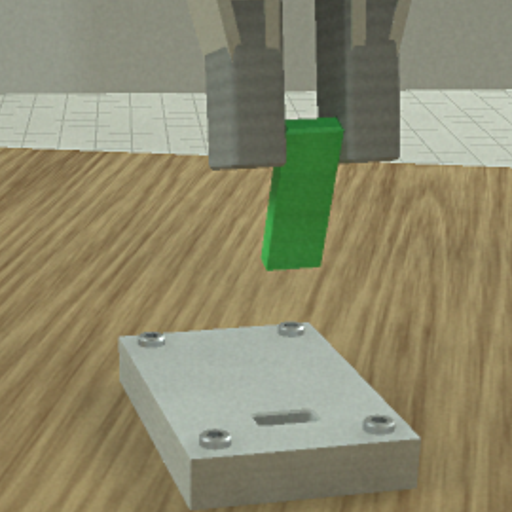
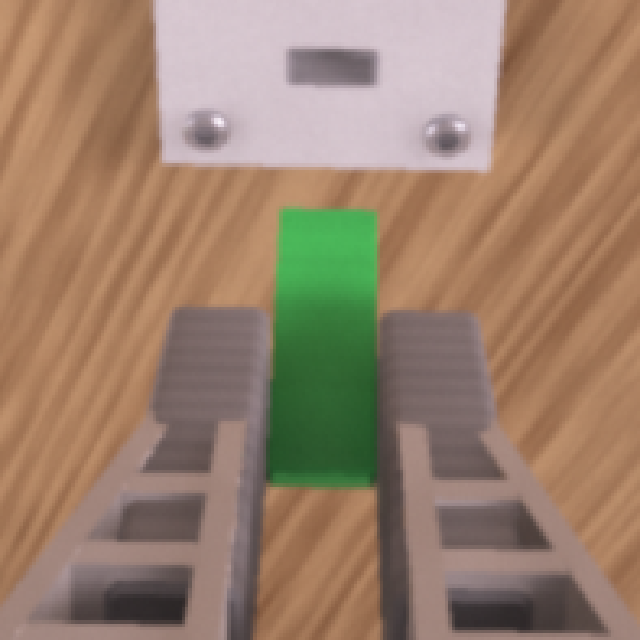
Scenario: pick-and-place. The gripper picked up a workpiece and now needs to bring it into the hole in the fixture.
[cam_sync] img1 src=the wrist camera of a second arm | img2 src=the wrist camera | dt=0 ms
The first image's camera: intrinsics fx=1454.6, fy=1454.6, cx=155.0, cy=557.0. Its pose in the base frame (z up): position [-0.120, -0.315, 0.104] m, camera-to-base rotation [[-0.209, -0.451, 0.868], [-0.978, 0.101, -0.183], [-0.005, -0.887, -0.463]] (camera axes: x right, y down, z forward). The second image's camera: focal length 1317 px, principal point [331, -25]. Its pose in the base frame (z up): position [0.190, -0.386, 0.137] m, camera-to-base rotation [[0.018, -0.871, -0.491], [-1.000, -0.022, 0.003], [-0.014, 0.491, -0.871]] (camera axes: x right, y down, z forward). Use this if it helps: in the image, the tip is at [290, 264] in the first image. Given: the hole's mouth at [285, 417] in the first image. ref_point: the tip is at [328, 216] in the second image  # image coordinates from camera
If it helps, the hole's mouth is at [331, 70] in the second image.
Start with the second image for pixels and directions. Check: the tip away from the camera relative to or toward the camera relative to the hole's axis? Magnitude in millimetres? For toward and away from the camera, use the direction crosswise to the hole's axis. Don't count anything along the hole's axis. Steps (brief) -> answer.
The second image: tip at [328, 216], hole at [331, 70]
The first image: tip at [290, 264], hole at [285, 417]
Let g be the gap along the axis, d the offset away from the second image's camera, and s the offset to the right in the second image
s ≈ 0.0 mm
In the second image it looks 14.3 mm out along the axis: 0.55 g + 0.83 d = 14.3
In the first image it looks 25.2 mm out along the axis: 0.93 g - 0.36 d + 0.11 s = 25.2
Solving: g = 26.9 mm, d = -0.6 mm
=> toward, 0.6 mm

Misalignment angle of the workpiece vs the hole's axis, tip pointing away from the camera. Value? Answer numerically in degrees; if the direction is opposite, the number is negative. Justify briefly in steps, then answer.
If it were straight, the workpiece would be seen about 40° from end-on
It's seen about 59° from end-on
Its tail end leans 59 - 40 = 19° away from the camera, so its tip points toward the camera
=> -19

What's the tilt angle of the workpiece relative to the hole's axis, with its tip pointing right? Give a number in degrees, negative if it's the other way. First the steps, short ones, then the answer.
Tip at [328, 216]
20 mm back along its center line: [322, 415]
If it were straight, that would be at [324, 369]
The difference has a component of 0.8 px left
At about 11.55 px/mm, that's 0.8 / 11.55 = 0.1 mm
Its tail end leans asin(0.1 / 20) = 0° that way
=> 0
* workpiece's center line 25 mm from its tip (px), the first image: [311, 127]
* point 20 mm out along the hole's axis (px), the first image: [290, 305]
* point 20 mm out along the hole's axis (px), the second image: [329, 178]
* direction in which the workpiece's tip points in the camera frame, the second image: [0.02, -0.75, 0.66]
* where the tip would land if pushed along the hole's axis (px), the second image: [331, 65]
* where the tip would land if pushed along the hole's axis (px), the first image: [284, 415]

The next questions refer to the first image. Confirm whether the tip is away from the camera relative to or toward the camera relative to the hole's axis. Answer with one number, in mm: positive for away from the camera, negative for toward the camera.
0.6

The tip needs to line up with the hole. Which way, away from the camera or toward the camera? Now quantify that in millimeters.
toward, 0.6 mm
